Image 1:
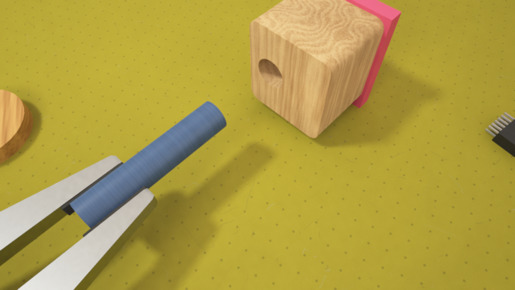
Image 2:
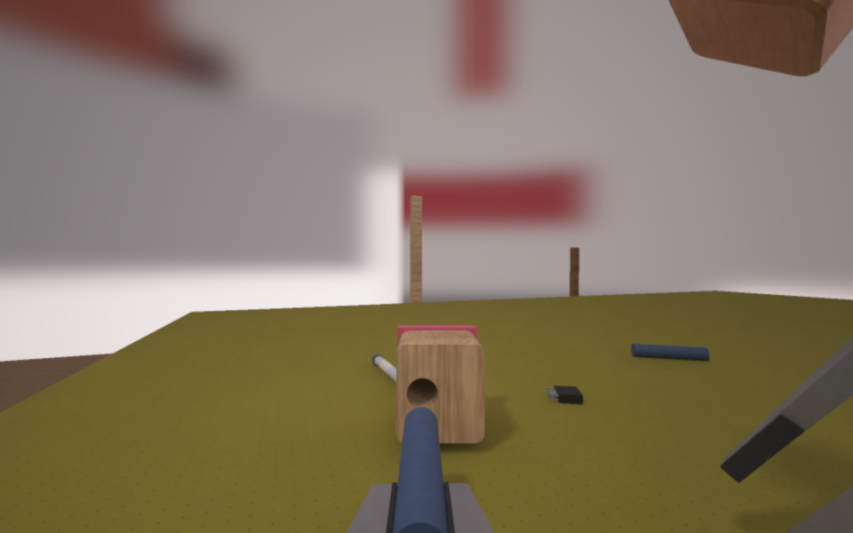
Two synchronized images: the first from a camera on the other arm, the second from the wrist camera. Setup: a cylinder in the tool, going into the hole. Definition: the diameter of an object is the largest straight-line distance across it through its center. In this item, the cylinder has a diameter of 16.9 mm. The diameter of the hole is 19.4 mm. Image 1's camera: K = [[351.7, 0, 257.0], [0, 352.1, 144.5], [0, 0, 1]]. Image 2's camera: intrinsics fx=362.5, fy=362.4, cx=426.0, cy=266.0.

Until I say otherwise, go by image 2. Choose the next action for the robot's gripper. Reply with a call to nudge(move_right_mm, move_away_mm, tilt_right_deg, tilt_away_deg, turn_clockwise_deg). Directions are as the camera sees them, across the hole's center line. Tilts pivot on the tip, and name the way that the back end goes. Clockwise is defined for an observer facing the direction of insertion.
nudge(0.8, 0.2, 0, 0, 0)
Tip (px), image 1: (215, 114)
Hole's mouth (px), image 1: (270, 73)
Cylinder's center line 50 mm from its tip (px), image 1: (139, 173)
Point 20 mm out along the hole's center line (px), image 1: (246, 92)
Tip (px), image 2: (420, 423)
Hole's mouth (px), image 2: (422, 393)
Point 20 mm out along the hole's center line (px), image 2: (422, 406)
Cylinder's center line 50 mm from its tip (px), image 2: (420, 484)
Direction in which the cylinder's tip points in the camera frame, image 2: [-0.01, -0.01, 1.00]
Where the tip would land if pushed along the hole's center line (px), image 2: (421, 393)
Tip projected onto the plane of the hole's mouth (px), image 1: (269, 72)
